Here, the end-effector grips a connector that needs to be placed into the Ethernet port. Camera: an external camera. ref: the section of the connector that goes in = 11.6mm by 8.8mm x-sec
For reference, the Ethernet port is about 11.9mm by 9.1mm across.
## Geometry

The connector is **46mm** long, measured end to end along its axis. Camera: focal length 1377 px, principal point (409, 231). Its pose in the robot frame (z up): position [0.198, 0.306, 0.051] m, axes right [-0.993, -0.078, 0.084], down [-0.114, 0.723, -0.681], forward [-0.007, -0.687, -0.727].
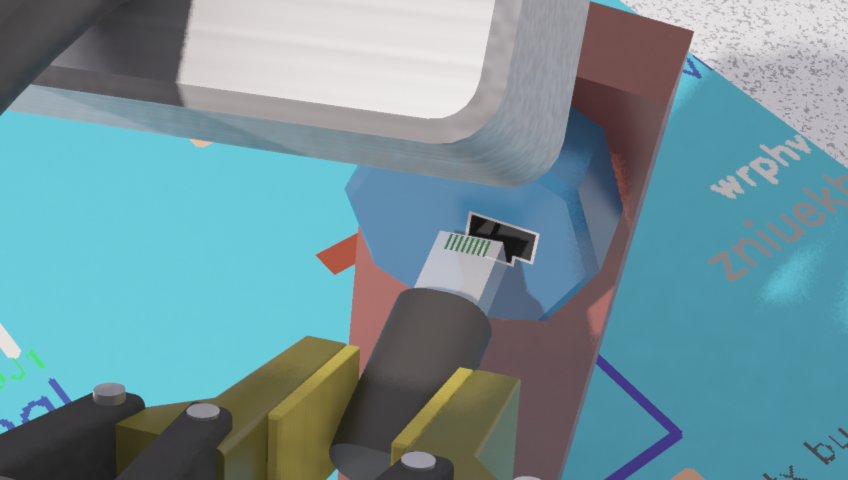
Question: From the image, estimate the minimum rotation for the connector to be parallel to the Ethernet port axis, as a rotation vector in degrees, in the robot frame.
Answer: [7, -2, 0]
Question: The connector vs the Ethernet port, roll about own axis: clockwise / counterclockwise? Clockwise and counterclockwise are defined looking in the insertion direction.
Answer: Counterclockwise
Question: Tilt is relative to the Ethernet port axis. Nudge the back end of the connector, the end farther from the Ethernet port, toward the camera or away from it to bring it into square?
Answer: Toward the camera
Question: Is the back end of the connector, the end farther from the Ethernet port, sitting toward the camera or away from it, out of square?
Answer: Away from it
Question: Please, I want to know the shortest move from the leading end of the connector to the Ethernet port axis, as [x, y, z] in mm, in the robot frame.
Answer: [-3.5, 1.0, 0.0]
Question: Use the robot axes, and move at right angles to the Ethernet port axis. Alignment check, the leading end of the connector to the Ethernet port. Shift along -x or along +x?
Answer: -x
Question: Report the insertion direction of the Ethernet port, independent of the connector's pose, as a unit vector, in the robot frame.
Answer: [-0.27, -0.96, 0.00]
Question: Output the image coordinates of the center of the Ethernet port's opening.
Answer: (501, 237)
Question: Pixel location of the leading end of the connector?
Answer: (474, 247)
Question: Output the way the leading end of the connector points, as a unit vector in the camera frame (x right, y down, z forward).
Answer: [0.35, -0.75, 0.56]
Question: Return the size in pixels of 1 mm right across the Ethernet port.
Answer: 5.7
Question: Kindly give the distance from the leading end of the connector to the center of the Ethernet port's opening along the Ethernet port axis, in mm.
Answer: 4 mm
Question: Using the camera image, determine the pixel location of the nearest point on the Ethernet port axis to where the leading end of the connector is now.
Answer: (493, 253)
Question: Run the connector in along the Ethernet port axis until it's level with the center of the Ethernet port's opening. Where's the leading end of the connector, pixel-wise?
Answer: (481, 231)
